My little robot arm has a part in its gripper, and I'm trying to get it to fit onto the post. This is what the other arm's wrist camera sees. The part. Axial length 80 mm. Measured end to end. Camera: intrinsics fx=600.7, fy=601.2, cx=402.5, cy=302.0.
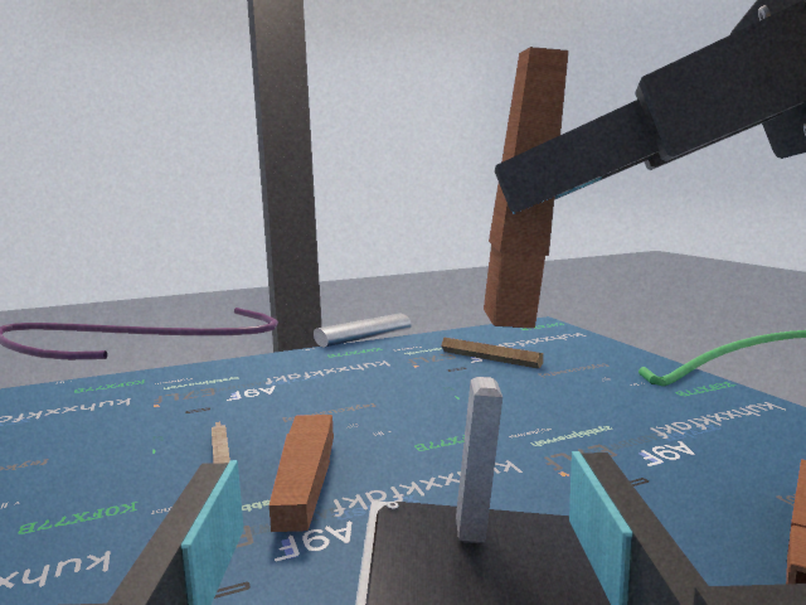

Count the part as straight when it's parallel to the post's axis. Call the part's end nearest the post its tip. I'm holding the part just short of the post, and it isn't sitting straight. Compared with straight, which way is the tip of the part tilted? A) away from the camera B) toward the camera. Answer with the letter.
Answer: A

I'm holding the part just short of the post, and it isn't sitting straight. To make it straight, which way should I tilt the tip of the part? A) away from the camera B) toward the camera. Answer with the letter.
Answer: B

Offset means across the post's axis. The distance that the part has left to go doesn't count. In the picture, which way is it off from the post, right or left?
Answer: right

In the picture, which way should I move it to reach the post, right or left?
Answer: left

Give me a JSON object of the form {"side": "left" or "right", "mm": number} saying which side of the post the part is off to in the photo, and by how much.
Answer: {"side": "right", "mm": 4.4}
